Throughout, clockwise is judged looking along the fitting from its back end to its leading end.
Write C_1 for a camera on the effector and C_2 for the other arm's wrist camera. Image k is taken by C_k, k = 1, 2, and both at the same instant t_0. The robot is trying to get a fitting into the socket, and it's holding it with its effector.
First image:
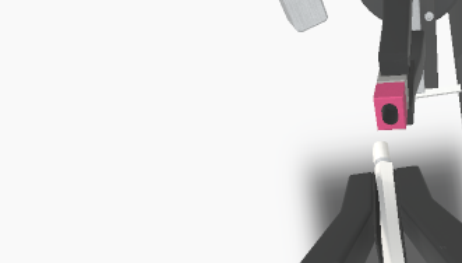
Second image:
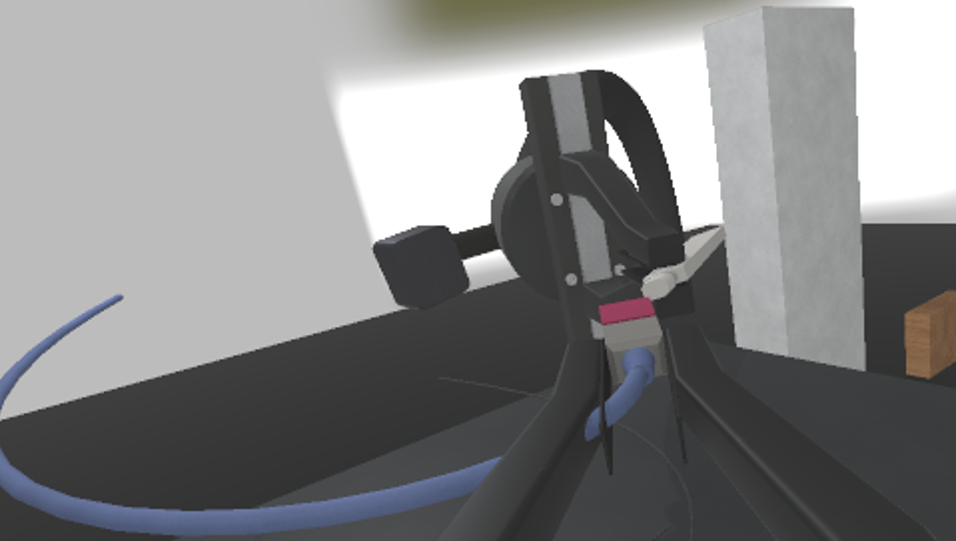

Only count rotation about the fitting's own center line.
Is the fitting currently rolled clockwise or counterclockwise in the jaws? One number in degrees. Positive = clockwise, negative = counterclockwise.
14
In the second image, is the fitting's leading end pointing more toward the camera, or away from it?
Toward
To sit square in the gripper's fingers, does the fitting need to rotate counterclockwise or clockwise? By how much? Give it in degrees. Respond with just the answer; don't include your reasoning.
14 degrees counterclockwise
